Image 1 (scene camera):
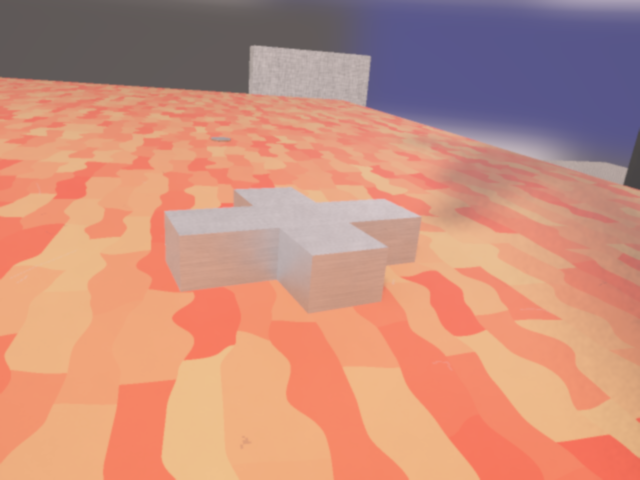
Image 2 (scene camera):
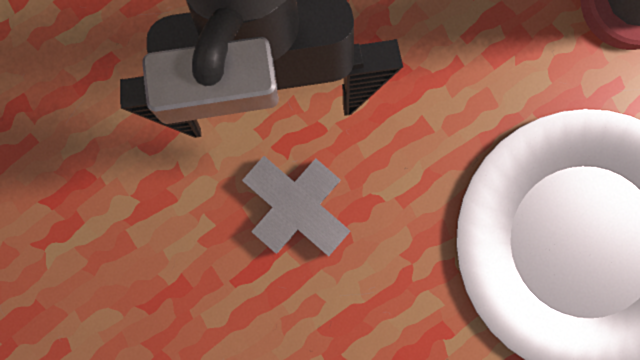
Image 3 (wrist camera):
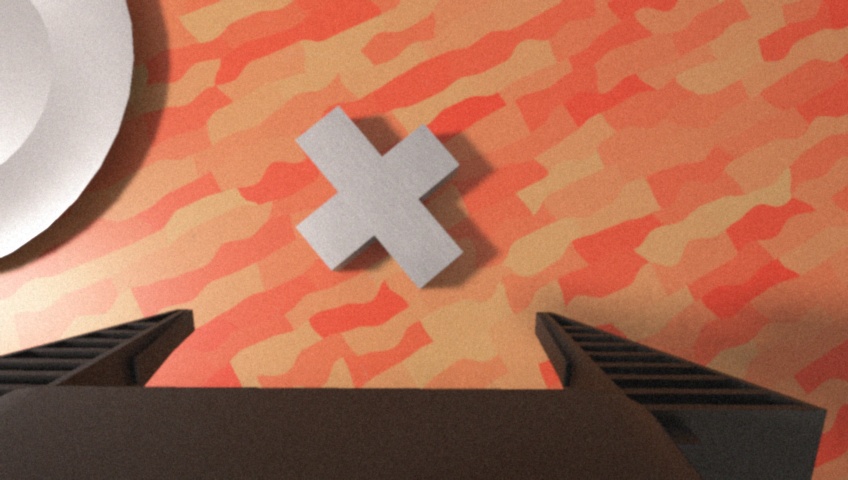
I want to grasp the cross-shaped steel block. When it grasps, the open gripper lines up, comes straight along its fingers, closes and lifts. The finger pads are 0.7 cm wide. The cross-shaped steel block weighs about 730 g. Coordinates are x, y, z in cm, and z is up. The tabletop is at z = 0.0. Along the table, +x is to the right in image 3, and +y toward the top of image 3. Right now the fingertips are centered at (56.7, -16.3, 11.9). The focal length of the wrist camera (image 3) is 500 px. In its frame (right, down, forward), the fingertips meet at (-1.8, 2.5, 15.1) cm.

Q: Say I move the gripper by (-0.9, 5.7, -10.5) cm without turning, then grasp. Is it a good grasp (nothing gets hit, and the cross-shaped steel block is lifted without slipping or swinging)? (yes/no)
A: yes

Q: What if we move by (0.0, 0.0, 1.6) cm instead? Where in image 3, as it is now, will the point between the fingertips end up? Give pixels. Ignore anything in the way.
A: (359, 324)

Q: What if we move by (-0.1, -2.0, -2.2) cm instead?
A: (367, 377)
